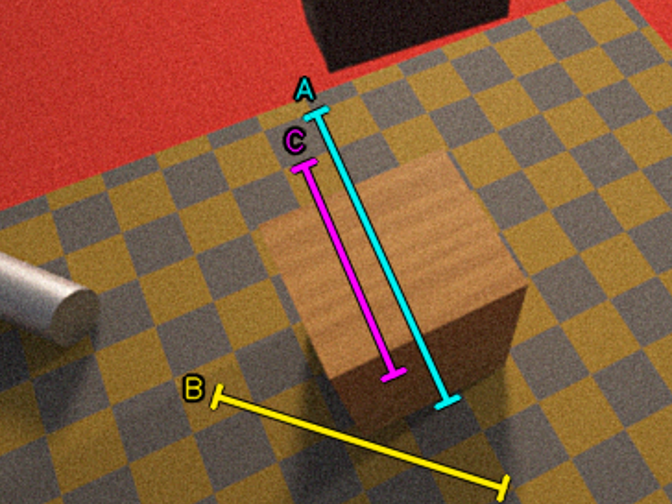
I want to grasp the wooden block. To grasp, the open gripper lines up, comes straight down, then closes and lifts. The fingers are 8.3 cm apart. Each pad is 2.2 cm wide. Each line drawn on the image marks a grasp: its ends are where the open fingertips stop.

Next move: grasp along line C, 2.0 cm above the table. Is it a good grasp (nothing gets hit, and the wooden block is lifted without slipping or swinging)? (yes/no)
no
